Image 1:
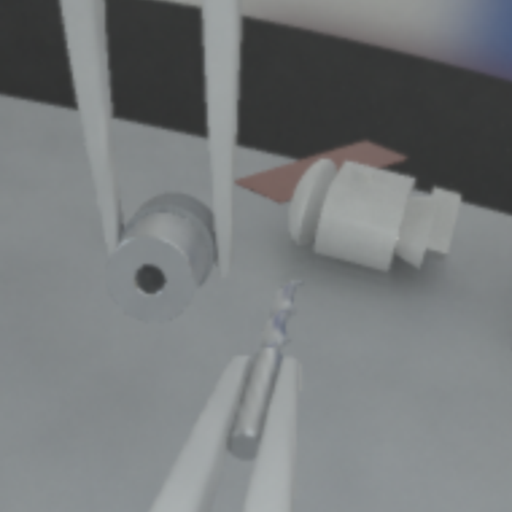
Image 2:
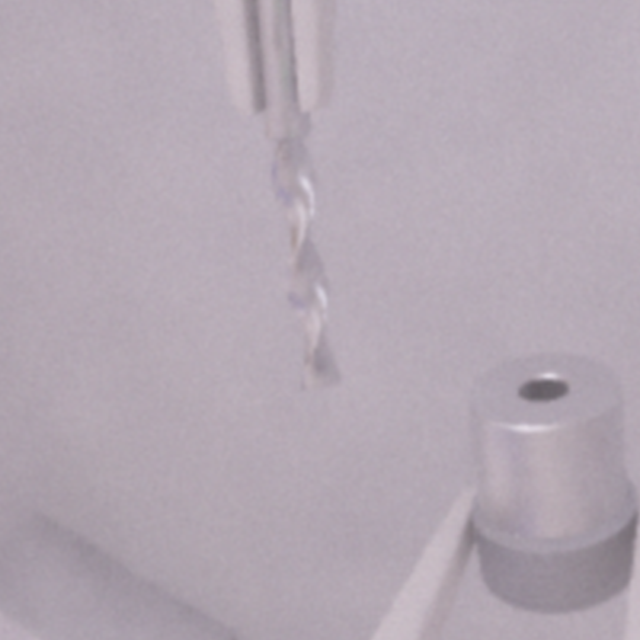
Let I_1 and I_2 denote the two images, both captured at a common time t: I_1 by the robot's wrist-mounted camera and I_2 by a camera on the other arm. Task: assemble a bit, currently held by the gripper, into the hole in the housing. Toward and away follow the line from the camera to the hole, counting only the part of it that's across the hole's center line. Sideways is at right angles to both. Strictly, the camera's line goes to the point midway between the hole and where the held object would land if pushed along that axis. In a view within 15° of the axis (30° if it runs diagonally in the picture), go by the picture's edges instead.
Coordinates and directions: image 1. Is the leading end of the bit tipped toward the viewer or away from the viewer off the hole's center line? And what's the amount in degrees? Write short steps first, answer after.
If it were straight, the bit would be seen about 23° from end-on
It's seen about 24° from end-on
Its rear end leans 24 - 23 = 1° away from the viewer, so its leading end points toward the viewer
Final answer: Toward, 1 degree
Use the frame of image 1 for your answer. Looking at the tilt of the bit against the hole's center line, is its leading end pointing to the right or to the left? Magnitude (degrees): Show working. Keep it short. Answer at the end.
Leading end at (290, 286)
50 mm back along its center line: (259, 396)
If it were straight, that would be at (270, 394)
The difference has a component of 9.3 px to the left
At about 5.67 px/mm, that's 9.3 / 5.67 = 1.6 mm
Its rear end leans asin(1.6 / 50) = 2° that way, so its leading end points to the right
Final answer: Right, 2 degrees
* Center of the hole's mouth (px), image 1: (149, 280)
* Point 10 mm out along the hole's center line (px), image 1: (139, 297)
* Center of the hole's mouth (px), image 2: (543, 387)
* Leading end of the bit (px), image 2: (321, 384)
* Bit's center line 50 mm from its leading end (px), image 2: (280, 36)
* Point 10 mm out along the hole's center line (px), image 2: (537, 321)
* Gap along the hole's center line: 0.3 mm
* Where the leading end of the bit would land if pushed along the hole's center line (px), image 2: (321, 386)
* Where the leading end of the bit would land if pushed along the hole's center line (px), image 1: (291, 286)
